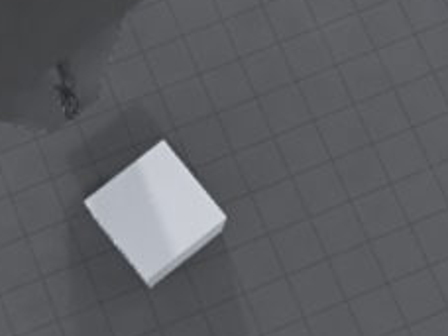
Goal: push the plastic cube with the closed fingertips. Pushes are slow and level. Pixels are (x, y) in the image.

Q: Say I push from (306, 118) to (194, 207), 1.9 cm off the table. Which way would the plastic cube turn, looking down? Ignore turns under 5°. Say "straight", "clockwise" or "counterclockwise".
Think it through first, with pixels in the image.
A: In the image, it goes mostly left.
The center of mass is at (156, 216). Projected to the push's height, it's at (155, 212).
The push's line passes below the center of mass.
Pushing left, below the center of mass, turns it clockwise.
Answer: clockwise
